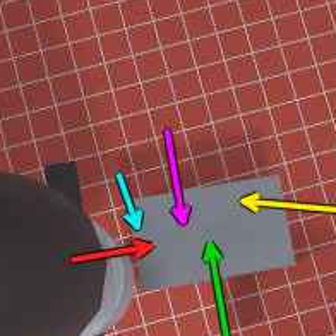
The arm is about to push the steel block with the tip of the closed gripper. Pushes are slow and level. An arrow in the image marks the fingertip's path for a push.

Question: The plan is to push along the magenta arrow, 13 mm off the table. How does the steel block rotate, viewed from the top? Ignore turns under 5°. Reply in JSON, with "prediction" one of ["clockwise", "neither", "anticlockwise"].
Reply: {"prediction": "anticlockwise"}
